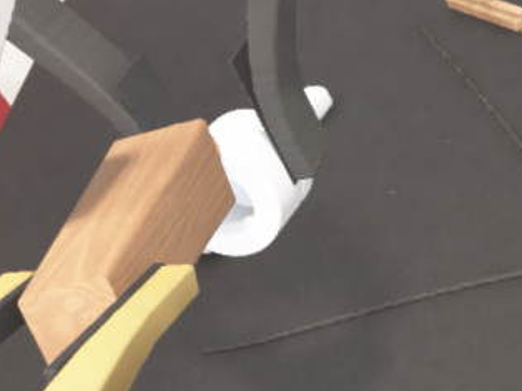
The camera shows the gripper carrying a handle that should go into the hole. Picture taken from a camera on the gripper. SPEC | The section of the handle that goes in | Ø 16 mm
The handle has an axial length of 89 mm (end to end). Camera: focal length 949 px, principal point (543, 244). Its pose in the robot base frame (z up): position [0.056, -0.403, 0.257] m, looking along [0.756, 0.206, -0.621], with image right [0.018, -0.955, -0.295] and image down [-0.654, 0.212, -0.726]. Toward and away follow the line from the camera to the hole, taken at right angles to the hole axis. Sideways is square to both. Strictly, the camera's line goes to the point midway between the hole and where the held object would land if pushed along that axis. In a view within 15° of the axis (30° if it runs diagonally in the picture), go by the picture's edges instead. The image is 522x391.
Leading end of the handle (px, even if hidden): (187, 155)
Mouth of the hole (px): (220, 204)
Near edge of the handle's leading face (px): (207, 132)
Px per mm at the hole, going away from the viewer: 3.2
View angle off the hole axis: 39.5 deg
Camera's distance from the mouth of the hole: 24.9 cm
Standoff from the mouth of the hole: 7.0 mm
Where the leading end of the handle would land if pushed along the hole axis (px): (201, 142)

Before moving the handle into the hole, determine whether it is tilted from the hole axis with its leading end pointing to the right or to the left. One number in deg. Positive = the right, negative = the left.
-5.3

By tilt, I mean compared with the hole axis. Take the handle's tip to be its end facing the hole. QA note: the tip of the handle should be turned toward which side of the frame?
Right

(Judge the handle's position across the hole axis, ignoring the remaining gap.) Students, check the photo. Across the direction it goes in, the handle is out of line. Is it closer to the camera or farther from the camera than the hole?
Closer

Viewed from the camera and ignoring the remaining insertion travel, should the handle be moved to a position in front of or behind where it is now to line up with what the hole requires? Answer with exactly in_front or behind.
behind

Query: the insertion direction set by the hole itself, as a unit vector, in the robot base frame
[0.98, -0.08, -0.19]

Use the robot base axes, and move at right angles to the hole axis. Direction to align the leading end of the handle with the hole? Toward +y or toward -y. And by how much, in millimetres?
3.1 mm +y

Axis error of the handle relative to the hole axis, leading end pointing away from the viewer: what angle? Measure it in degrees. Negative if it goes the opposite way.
19.7

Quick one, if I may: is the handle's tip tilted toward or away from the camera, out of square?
Away

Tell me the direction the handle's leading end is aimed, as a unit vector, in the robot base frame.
[0.93, 0.27, -0.25]

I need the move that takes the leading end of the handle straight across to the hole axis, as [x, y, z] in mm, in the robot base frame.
[-2.9, 3.1, -16.4]
